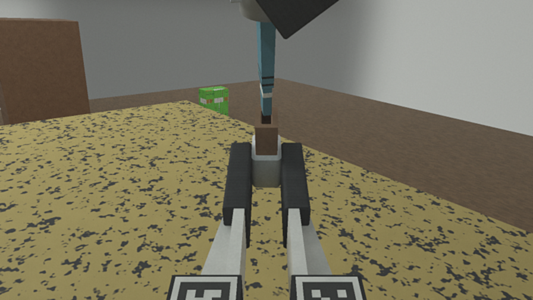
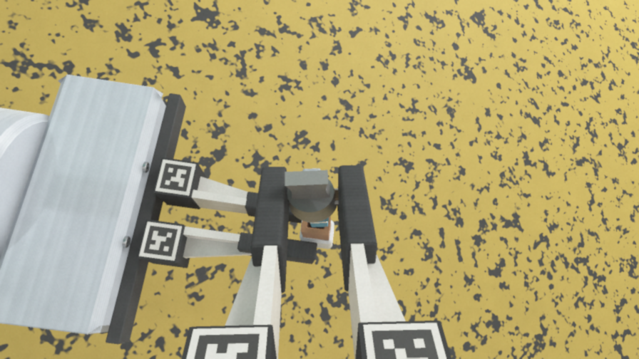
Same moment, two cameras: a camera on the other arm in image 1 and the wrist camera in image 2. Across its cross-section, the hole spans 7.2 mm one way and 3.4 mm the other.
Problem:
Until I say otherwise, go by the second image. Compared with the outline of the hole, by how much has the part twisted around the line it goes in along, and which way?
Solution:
Anticlockwise, 8.6°.
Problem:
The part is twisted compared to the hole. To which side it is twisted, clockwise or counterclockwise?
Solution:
Counterclockwise
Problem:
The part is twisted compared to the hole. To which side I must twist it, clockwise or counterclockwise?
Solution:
Clockwise
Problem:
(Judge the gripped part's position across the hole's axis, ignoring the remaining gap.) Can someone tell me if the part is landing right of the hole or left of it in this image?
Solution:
It's landing right of it.
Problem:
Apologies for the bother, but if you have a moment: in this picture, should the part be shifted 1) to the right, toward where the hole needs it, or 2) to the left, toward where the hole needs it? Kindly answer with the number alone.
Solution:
2
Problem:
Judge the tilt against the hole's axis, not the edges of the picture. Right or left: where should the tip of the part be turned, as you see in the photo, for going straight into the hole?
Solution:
left
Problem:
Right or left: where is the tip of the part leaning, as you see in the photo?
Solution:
right
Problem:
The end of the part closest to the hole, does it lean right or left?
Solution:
It leans right.
